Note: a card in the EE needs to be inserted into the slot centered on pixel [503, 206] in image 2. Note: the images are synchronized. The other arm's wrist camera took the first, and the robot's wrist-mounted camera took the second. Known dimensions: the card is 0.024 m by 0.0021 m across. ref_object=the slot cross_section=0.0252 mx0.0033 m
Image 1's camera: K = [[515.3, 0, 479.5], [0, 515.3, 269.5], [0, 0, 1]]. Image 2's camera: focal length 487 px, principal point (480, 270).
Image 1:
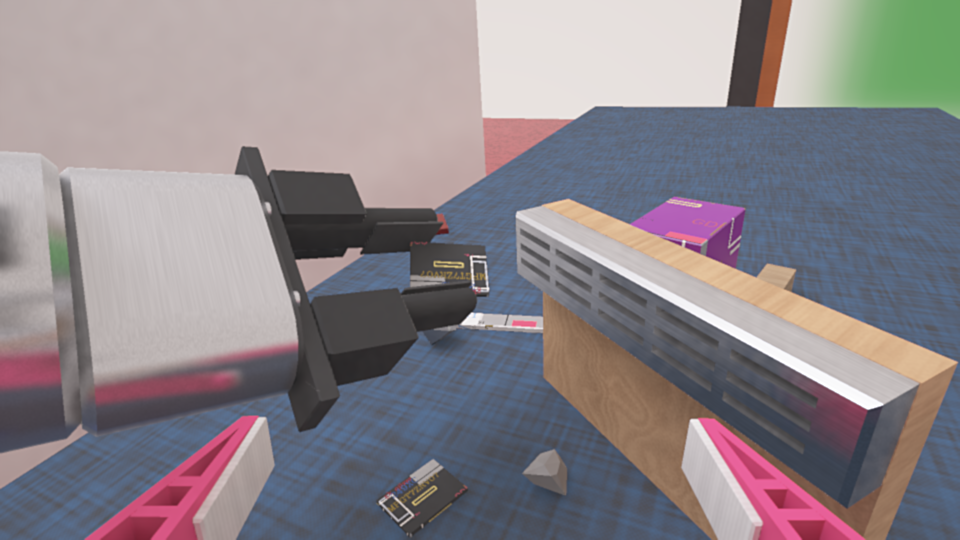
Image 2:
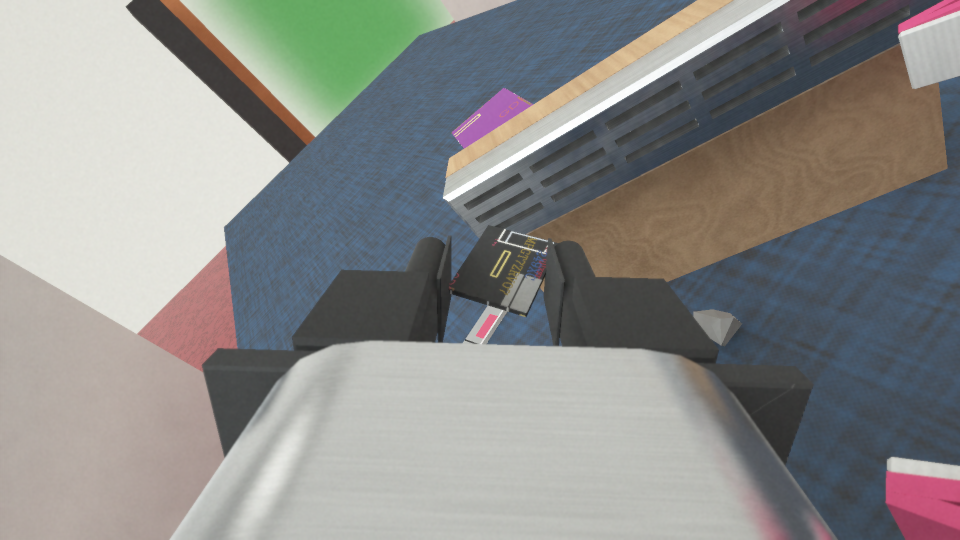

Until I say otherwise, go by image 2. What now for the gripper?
Swing the card's rear end 20° right, pivoting on its leading end. Turn it 36° counterclockwise, as seen from its rear end. Move the card 7 mm left and 9 mm to the far side. Then guide it straight in.
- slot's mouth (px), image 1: (534, 254)
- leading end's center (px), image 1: (486, 270)
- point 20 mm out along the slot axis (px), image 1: (496, 264)
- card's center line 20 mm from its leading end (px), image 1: (439, 268)
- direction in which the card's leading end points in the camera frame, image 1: [0.98, 0.04, 0.21]
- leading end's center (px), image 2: (522, 236)
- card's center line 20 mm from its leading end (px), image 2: (500, 275)
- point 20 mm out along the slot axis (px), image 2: (503, 238)
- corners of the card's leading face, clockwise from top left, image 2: (488, 224), (559, 242), (558, 247), (488, 229)
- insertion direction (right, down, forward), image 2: [0.05, -0.67, 0.74]
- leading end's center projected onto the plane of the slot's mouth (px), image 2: (521, 185)
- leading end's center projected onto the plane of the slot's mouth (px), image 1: (547, 254)

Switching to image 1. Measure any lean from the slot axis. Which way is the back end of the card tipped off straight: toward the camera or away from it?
The back end is tipped away from the camera.

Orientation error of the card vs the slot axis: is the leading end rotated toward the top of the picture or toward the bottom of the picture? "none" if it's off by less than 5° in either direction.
down

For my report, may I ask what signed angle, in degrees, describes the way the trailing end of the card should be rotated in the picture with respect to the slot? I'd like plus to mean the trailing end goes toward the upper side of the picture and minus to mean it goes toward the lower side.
-17°
